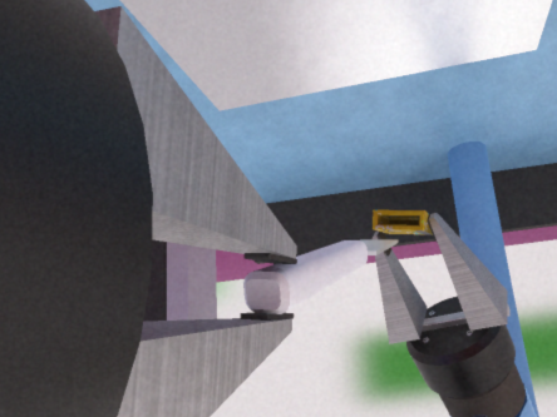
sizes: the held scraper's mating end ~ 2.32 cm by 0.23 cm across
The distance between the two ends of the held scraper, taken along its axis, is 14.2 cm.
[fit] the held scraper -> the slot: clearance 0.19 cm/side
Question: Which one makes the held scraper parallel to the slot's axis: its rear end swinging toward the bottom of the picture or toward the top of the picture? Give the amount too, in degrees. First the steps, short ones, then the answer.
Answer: Tip at (380, 240)
50 mm back along its center line: (356, 251)
If it were straight, that would be at (355, 235)
The difference has a component of 16.7 px toward the bottom of the picture
At about 1.96 px/mm, that's 16.7 / 1.96 = 8.5 mm
Its rear end leans asin(8.5 / 50) = 10° that way, so its tip points toward the top of the picture
=> 10 degrees up

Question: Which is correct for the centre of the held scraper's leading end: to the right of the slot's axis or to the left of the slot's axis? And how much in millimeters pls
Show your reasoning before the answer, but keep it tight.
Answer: Tip at (380, 240), slot at (397, 219)
Gap along the axis ≈ 6.3 mm
Pushed straight in, it lands at (383, 241)
Its miss has a component of 14.5 px to the left
Scale that way ≈ 1.53 px/mm
Offset = 14.5 / 1.53 = 9.5 mm
=> 9.5 mm left

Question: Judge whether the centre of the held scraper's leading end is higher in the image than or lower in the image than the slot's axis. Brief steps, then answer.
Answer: Tip at (380, 240), slot at (397, 219)
Gap along the axis ≈ 6.3 mm
Pushed straight in, it lands at (383, 241)
Its miss has a component of 21.0 px toward the bottom of the picture
Scale that way ≈ 1.57 px/mm
Offset = 21.0 / 1.57 = 13.4 mm
=> Lower

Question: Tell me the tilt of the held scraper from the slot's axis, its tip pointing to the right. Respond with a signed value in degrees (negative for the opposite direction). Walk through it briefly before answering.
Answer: Tip at (380, 240)
50 mm back along its center line: (356, 251)
If it were straight, that would be at (355, 235)
The difference has a component of 0.9 px to the right
At about 1.87 px/mm, that's 0.9 / 1.87 = 0.5 mm
Its rear end leans asin(0.5 / 50) = 1° that way, so its tip points to the left
=> -1

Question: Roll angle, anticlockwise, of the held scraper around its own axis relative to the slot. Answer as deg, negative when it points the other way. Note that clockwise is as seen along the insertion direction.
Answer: +2
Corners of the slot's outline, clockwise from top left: (377, 214), (419, 215), (418, 225), (377, 224)
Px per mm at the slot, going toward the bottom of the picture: 1.6
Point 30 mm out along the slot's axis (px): (386, 214)
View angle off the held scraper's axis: 16 degrees
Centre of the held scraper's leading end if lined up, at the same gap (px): (395, 218)
